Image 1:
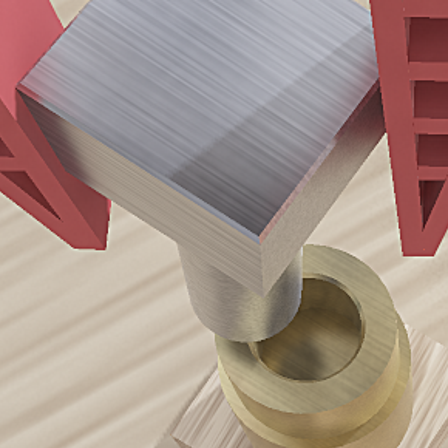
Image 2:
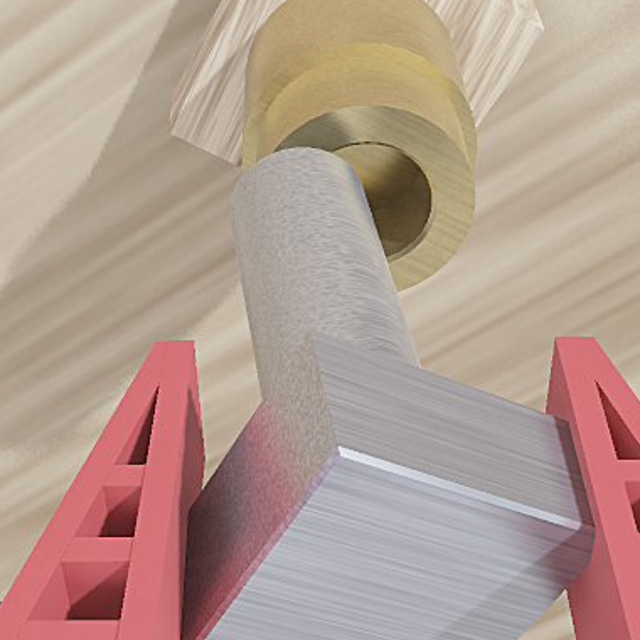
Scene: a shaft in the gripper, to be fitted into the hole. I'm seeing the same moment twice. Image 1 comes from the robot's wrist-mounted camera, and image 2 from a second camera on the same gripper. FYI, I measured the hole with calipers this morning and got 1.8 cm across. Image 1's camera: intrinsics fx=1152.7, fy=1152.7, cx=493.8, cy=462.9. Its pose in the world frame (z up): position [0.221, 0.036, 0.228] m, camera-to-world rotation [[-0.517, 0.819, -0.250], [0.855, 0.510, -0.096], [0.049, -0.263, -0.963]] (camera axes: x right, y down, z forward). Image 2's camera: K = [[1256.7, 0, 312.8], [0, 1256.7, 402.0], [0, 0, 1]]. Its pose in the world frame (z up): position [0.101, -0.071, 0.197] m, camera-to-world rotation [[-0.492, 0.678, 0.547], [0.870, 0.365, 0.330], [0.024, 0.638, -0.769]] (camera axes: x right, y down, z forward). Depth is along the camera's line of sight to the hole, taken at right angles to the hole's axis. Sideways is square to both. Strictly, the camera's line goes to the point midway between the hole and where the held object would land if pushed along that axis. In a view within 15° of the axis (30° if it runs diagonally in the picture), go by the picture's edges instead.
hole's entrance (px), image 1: [306, 327]
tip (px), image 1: [245, 289]
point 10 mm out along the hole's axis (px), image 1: [298, 302]
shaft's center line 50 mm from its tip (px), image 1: [228, 132]
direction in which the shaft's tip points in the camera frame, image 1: [-0.17, 0.22, 0.96]
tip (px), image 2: [297, 207]
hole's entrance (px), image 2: [365, 206]
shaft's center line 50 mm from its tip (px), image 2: [366, 484]
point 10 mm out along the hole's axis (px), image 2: [369, 247]
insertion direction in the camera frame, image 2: [-0.02, -0.64, 0.77]
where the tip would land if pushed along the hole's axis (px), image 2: [296, 184]
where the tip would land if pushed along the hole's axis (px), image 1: [251, 304]
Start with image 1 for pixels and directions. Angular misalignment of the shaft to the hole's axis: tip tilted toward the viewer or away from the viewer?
away
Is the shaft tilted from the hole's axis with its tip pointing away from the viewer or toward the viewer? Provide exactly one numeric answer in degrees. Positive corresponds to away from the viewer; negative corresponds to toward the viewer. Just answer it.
5
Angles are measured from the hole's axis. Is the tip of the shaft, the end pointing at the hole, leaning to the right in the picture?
No
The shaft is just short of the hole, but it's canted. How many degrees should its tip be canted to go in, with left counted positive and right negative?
-6°
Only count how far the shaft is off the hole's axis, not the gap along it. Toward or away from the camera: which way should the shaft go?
Toward the camera
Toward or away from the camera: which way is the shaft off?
Away from the camera
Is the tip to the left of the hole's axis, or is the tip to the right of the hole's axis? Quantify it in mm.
left, 7.1 mm
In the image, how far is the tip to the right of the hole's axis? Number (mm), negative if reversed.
-7.1
